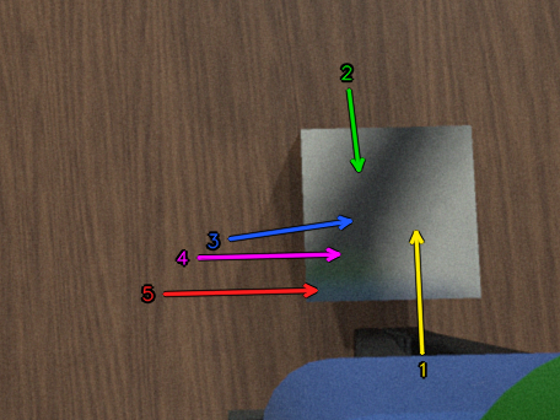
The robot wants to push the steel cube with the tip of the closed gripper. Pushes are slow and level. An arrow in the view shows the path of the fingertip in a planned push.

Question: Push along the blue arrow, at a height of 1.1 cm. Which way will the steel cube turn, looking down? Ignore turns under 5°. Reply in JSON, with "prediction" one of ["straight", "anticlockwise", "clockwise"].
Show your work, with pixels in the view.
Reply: The push goes from [230, 238] to [349, 221].
In the view, it goes mostly right.
The center of mass is at [373, 216]. Projected to the push's height, it's at [365, 217].
The push's line passes through the center of mass.
Pushing right, through the center of mass, slides it with almost no turn.
Answer: {"prediction": "straight"}
